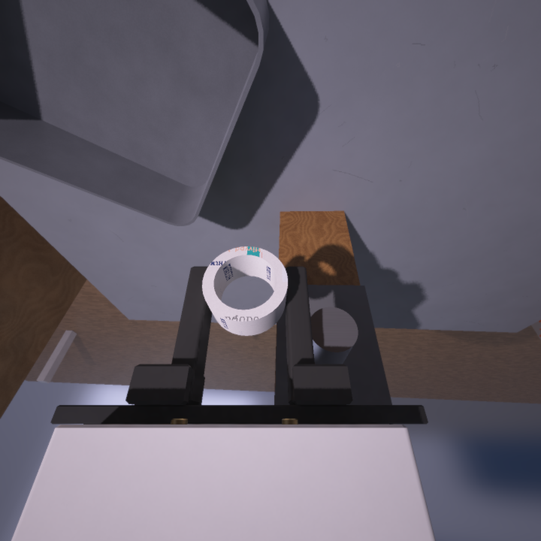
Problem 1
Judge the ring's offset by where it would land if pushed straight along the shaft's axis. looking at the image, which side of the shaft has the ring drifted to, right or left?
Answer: left
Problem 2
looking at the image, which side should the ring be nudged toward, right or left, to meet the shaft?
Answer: right
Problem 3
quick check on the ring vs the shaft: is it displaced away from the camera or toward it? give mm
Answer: away from the camera, 11.5 mm
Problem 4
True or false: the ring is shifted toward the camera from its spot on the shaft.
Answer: False
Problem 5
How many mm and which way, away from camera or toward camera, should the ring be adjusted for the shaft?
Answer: 11.5 mm toward the camera.
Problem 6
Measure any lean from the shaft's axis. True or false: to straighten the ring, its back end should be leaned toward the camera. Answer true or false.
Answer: false
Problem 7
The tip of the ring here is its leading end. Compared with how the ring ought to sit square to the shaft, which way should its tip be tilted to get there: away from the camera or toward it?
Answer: Toward it
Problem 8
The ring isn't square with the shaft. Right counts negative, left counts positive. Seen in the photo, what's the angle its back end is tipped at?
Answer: -3°
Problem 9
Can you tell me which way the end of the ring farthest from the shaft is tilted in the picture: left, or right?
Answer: Right
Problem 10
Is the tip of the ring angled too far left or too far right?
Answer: Too far left
